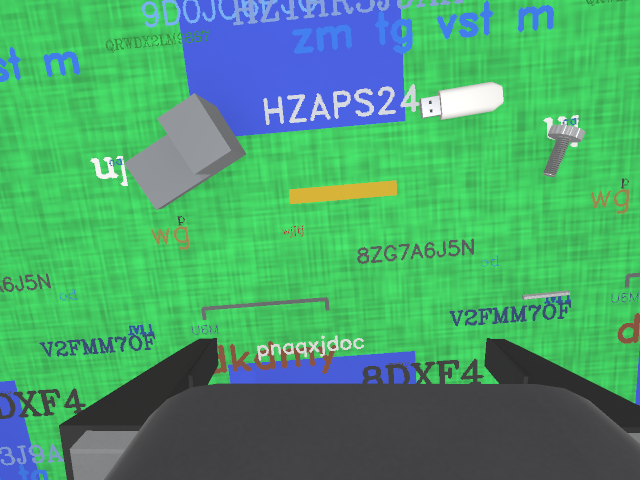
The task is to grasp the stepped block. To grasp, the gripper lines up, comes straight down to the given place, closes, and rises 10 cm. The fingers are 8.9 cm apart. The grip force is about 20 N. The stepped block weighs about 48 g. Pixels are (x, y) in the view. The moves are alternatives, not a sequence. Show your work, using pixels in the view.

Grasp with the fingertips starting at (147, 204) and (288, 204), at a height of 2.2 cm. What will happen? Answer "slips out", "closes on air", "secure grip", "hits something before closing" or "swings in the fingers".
Way in: clear.
Between the pads: nothing. They close 1.3 cm short of it.
Answer: closes on air

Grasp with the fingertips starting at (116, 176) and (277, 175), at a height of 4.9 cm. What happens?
Way in: clear.
Between the pads: nothing. They close 0.8 cm short of it.
Answer: The fingers miss it, and close on air.

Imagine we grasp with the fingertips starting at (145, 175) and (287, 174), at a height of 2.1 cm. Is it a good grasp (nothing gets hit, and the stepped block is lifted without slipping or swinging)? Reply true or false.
Way in: clear.
The fingers overlap it by 2.0 cm from their tips.
They only catch its edge, so the first finger pushes it aside.
Answer: false

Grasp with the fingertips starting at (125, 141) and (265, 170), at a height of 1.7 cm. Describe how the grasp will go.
Way in: clear.
The fingers overlap it by 2.5 cm from their tips.
They meet a corner or a slope.
That's too steep for friction to hold.
Answer: It slips out as the fingers close.
